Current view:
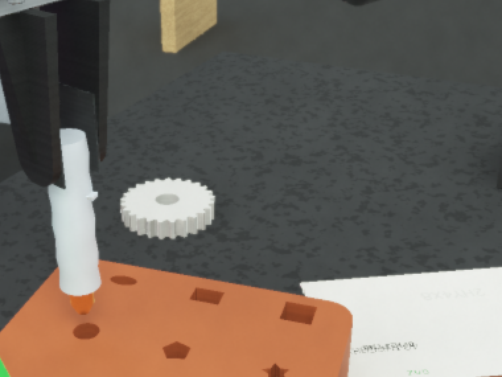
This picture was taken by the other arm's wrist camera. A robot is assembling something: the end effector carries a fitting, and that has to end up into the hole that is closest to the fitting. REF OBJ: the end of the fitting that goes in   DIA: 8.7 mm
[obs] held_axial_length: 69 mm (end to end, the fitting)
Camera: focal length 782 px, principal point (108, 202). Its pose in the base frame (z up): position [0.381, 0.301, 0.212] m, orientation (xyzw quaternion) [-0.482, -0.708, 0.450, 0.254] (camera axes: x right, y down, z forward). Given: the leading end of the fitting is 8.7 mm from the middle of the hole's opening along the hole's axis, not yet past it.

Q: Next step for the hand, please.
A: It's lined up and straight, so push it straight in.

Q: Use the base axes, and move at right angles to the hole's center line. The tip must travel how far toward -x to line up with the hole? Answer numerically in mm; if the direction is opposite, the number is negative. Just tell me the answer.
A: -0.2

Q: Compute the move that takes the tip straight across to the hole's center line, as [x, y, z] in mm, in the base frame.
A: [0.2, 0.4, 0.0]

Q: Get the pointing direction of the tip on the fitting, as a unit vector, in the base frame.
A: [0.00, 0.00, -1.00]

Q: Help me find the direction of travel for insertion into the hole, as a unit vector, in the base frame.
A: [0.00, 0.00, -1.00]
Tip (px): (83, 311)
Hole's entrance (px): (86, 331)
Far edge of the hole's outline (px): (85, 323)
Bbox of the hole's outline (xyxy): [72, 323, 99, 339]
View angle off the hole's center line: 53 deg
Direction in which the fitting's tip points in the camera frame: [0.07, 0.88, 0.47]
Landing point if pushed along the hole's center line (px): (85, 330)
